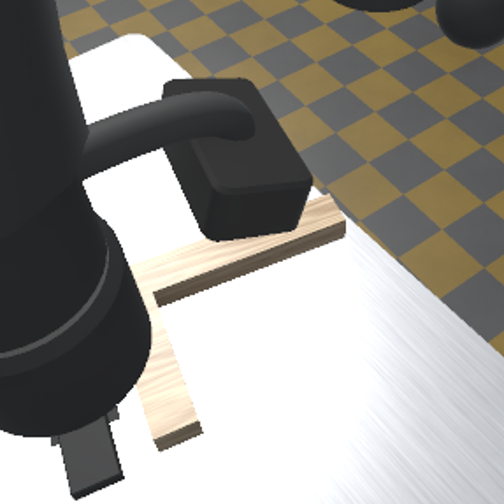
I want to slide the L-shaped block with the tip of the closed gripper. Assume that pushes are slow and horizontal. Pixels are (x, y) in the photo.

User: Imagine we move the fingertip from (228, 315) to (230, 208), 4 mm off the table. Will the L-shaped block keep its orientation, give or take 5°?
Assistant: No
